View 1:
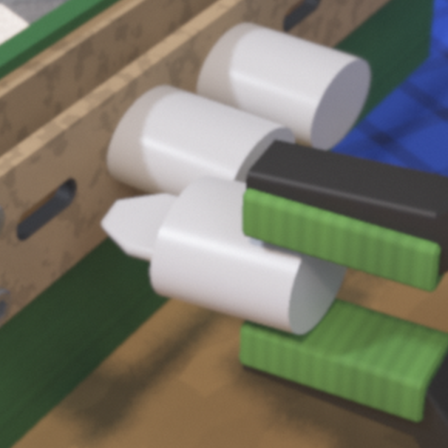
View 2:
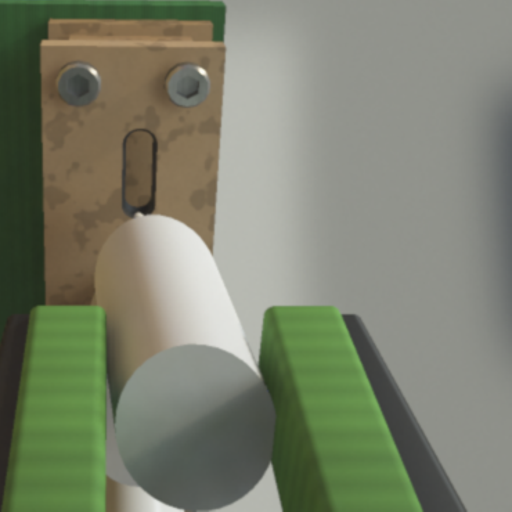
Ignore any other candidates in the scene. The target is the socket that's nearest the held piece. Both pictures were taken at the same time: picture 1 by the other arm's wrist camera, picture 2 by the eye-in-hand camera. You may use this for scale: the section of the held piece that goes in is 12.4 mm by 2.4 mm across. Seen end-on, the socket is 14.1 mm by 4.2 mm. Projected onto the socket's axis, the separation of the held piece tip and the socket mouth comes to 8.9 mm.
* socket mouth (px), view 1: (47, 209)
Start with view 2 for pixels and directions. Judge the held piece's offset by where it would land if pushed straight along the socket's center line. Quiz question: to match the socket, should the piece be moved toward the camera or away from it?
Toward it
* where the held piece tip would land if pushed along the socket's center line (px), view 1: (64, 195)
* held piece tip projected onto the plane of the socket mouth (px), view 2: (139, 200)
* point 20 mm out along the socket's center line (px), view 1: (152, 251)
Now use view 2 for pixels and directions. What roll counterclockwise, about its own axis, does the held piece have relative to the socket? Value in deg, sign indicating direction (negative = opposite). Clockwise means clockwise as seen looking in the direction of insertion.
15
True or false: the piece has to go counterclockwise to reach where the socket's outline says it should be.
False.
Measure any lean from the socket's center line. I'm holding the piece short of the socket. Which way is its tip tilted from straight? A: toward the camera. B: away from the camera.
A
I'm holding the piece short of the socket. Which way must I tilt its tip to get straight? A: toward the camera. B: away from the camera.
B
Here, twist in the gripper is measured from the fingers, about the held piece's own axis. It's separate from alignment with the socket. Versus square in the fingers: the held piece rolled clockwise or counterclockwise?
counterclockwise
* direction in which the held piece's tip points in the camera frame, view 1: [-0.88, -0.20, 0.42]
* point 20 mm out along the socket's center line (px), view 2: (145, 241)
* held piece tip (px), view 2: (141, 228)
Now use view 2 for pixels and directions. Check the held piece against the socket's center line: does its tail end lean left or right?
right
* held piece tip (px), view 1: (110, 213)
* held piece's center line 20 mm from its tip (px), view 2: (165, 316)
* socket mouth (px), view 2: (139, 174)
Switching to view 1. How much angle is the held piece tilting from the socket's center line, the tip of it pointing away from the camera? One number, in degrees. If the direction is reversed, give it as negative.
3
